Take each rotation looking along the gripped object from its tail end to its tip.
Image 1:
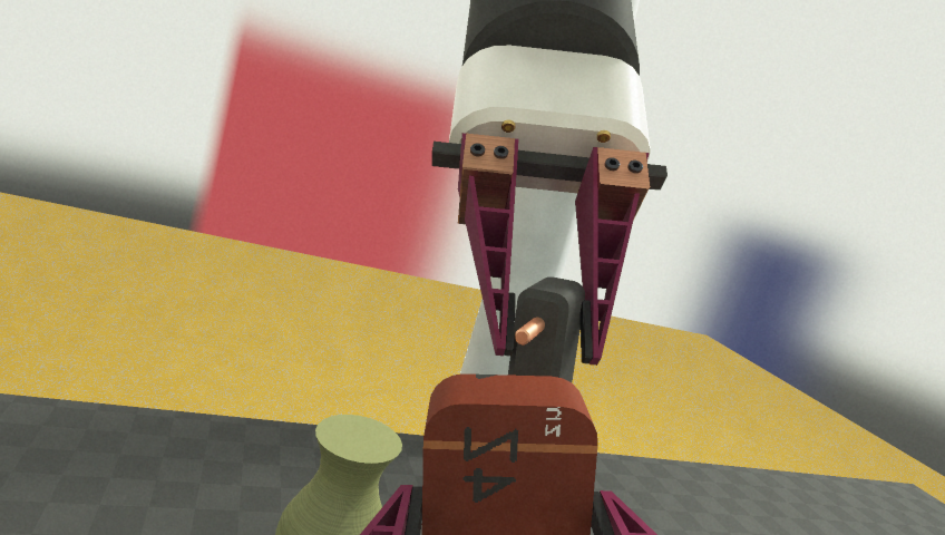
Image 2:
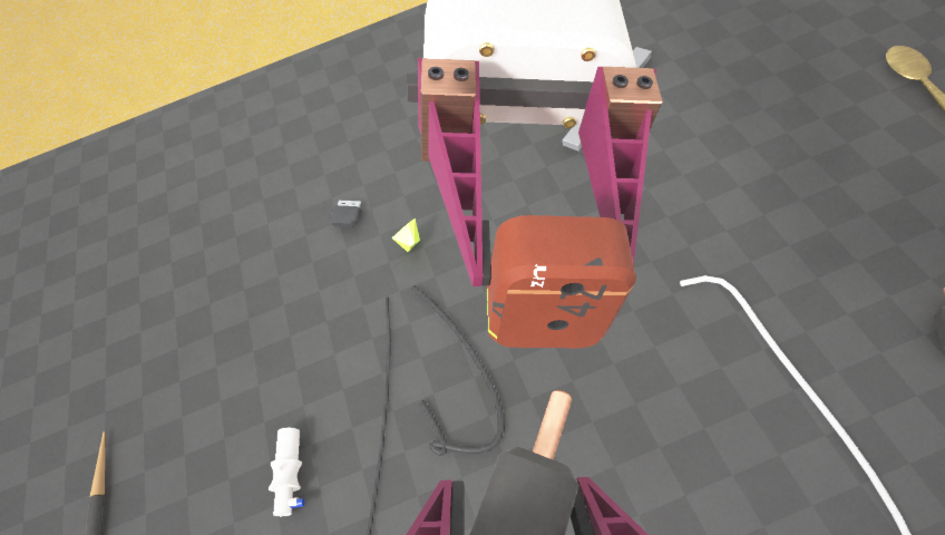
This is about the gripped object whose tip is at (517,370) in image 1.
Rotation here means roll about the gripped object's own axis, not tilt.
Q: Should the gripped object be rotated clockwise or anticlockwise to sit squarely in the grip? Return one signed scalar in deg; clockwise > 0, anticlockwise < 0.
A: 0
